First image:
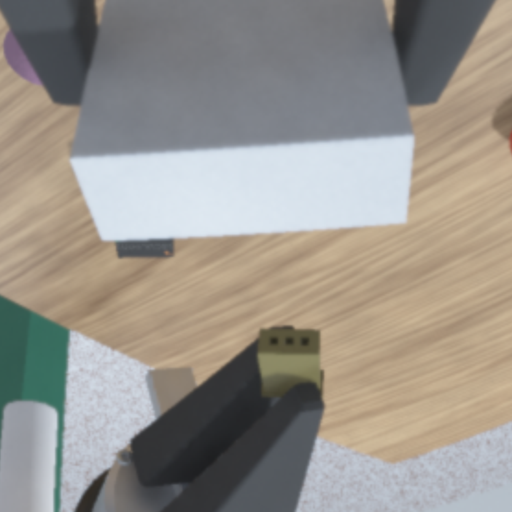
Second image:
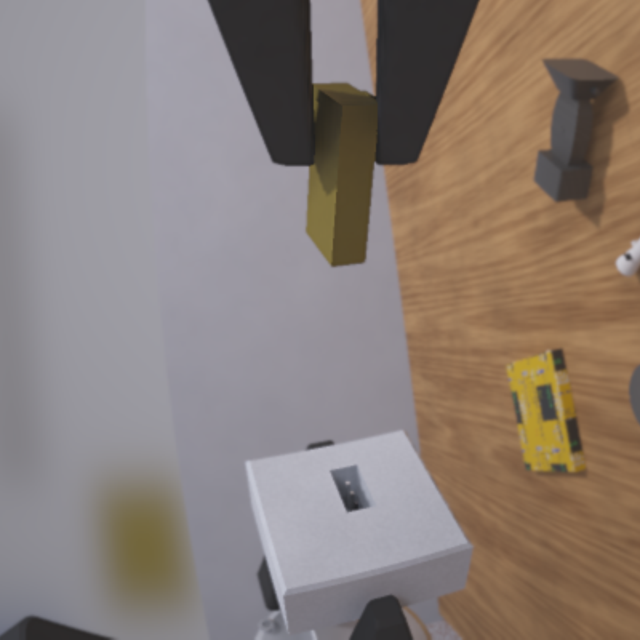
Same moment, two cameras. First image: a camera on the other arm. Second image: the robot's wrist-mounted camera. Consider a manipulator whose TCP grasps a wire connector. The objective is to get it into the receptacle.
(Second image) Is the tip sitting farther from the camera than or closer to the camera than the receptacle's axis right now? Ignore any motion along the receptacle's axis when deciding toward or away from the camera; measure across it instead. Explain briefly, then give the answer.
The second image: tip at (334, 248), receptacle at (352, 487)
The first image: tip at (289, 341), receptacle at (280, 118)
Let g be the gap along the axis, d the offset away from the second image's camera, and s the offset to the right in the second image
s ≈ -2.7 mm
In the second image it looks 36.6 mm out along the axis: 0.67 g + 0.74 d + 0.01 s = 36.6
In the first image it looks -2.1 mm across the axis (right is positive): 0.97 d - 0.25 s = -2.1
Solving: g = 57.8 mm, d = -2.9 mm
Answer: closer
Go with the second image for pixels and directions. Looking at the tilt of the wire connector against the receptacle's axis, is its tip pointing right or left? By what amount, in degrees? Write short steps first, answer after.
Tip at (334, 248)
20 mm back along its center line: (342, 125)
If it were straight, that would be at (332, 125)
The difference has a component of 10.4 px right
At about 6.88 px/mm, that's 10.4 / 6.88 = 1.5 mm
Its tail end leans asin(1.5 / 20) = 4° that way, so its tip points left
Answer: 4° left
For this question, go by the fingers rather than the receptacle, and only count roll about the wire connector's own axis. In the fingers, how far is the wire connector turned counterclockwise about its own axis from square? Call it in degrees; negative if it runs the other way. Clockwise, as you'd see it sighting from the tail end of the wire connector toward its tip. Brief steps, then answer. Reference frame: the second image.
Across its tip, its midline runs from (317, 250) to (350, 246)
Square in the fingers, that would run from (316, 247) to (351, 249)
So it's rolled about 21° counterclockwise
Answer: 21
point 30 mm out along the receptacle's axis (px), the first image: (291, 244)
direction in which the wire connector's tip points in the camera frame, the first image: [-0.09, -0.66, -0.74]
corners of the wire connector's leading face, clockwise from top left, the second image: (305, 234), (337, 230), (365, 264), (331, 268)
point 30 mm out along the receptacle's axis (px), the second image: (351, 377)
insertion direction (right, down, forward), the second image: [0.00, 0.94, 0.34]
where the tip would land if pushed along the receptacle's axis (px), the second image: (339, 498)
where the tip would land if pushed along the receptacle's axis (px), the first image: (266, 137)
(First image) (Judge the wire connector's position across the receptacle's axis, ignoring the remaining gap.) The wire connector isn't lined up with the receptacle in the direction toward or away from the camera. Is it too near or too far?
Too near
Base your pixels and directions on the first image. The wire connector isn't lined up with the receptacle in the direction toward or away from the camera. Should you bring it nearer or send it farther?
Farther
